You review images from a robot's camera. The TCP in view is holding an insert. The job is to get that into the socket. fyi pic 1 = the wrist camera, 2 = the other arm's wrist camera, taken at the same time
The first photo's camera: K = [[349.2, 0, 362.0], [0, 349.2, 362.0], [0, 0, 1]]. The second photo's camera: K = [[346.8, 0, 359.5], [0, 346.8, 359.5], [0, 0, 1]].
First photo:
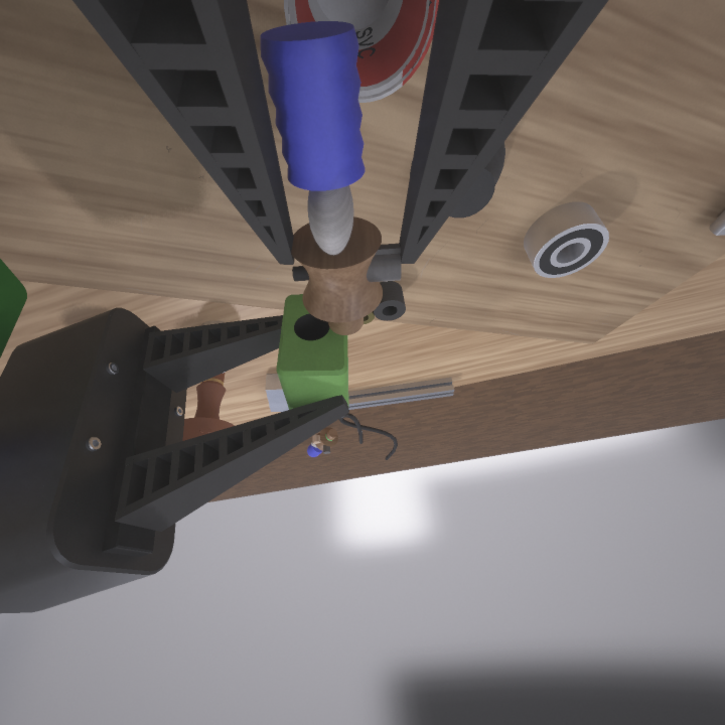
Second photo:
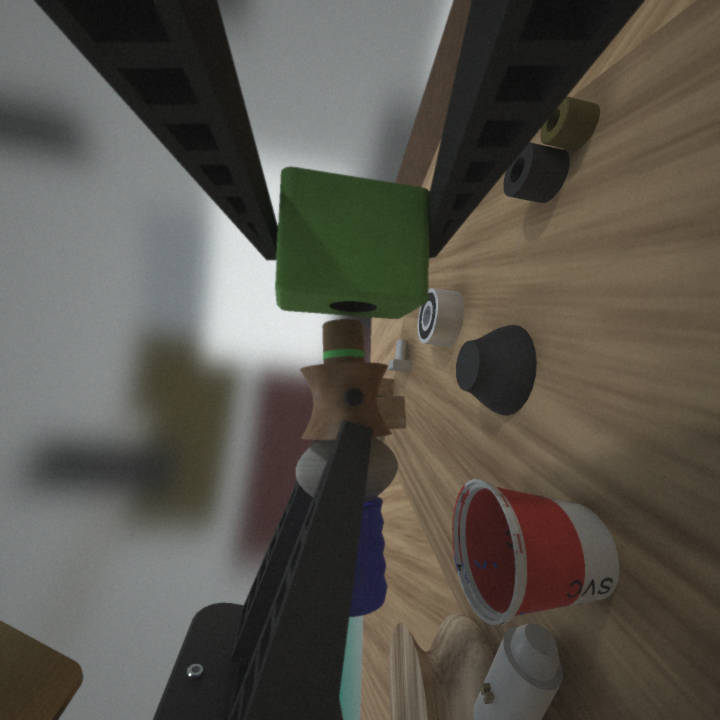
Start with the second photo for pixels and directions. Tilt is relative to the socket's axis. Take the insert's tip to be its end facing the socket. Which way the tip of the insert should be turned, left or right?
It should be turned to the right.
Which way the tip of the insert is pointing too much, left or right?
It points too much to the left.
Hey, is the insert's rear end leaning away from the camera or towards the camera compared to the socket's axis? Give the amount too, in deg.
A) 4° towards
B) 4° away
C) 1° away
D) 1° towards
A
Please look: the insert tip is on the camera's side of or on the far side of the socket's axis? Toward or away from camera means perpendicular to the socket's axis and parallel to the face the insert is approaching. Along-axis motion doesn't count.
Far side
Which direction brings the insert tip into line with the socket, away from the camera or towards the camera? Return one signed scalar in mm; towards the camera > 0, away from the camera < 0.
12.3
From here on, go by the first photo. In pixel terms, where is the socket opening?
(311, 326)
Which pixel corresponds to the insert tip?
(346, 323)
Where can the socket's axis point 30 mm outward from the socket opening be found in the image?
(302, 259)
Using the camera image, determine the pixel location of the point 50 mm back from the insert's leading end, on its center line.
(327, 179)
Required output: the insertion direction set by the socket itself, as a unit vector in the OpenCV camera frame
[-0.02, 0.57, 0.82]
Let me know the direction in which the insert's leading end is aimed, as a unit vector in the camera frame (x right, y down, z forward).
[0.06, 0.62, 0.78]
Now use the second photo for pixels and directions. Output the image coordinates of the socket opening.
(353, 307)
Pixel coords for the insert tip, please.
(342, 324)
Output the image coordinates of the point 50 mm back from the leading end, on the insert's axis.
(349, 495)
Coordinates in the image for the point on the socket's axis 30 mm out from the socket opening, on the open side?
(349, 418)
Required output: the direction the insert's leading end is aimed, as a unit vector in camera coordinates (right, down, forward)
[-0.05, -0.99, 0.14]
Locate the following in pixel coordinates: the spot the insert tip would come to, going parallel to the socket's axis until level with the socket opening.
(342, 316)
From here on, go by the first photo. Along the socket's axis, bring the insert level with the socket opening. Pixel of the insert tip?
(346, 327)
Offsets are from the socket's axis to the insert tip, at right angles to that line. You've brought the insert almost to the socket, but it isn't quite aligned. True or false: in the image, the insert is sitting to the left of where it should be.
False
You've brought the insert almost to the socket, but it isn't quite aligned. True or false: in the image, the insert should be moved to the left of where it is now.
True
